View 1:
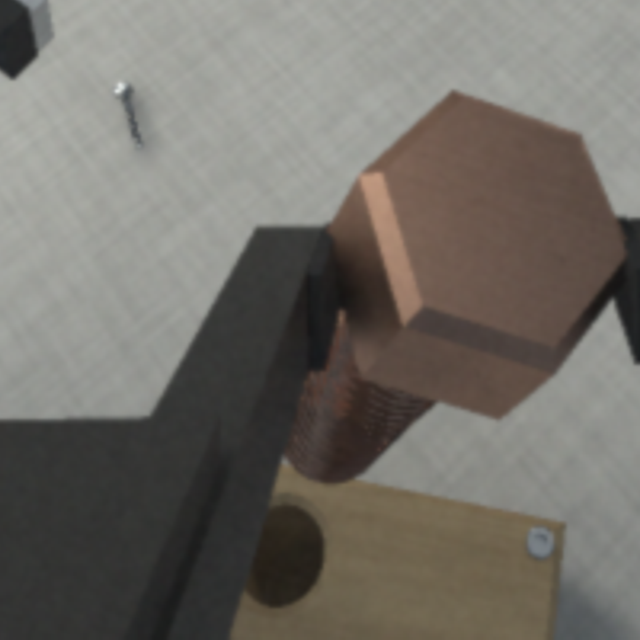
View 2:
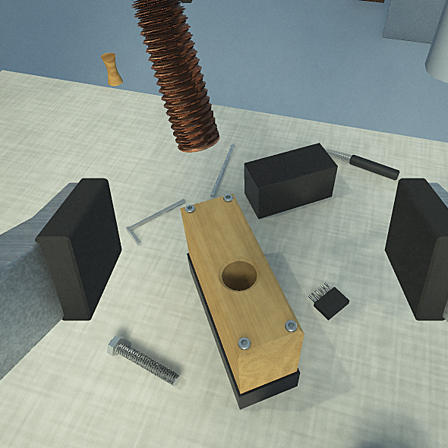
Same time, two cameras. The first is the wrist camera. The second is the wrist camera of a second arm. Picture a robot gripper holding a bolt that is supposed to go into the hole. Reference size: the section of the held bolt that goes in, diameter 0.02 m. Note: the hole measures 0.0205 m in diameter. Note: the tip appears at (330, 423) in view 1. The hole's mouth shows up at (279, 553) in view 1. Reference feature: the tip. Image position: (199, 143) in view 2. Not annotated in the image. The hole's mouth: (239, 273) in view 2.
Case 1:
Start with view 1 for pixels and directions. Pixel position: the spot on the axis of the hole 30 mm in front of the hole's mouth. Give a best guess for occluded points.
(259, 527)

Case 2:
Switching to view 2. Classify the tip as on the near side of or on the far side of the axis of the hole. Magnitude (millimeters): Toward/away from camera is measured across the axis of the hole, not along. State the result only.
far side, 15.3 mm

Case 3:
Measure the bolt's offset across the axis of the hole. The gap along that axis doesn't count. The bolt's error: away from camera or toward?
Away from the camera.

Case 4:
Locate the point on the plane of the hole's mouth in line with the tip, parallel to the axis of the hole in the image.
(213, 254)

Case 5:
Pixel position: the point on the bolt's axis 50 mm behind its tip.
(163, 24)

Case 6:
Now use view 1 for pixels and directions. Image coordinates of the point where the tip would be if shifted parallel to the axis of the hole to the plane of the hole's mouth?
(368, 521)

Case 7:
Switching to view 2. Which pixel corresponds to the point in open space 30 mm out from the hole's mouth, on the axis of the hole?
(237, 241)

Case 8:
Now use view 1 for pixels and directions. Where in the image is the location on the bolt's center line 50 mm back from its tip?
(414, 323)

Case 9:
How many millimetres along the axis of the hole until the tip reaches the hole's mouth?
84.7 mm

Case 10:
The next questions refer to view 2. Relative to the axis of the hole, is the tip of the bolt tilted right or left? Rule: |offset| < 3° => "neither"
right

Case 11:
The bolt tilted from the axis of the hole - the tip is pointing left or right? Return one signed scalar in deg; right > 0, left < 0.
+10.0

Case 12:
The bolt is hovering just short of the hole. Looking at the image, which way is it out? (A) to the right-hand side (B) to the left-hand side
B

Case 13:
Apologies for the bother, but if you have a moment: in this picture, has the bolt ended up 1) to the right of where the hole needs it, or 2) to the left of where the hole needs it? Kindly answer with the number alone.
2

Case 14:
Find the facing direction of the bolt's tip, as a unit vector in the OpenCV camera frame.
[0.21, 0.81, 0.54]

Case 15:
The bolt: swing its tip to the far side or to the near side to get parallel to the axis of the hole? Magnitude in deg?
far side, 17.2°

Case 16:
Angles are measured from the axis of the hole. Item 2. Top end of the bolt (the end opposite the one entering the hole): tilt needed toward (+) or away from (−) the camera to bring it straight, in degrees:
17.2°

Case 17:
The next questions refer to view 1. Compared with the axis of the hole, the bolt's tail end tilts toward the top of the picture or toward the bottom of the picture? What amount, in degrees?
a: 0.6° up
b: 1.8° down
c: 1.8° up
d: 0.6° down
c

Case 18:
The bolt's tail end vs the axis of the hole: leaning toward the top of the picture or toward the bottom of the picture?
up
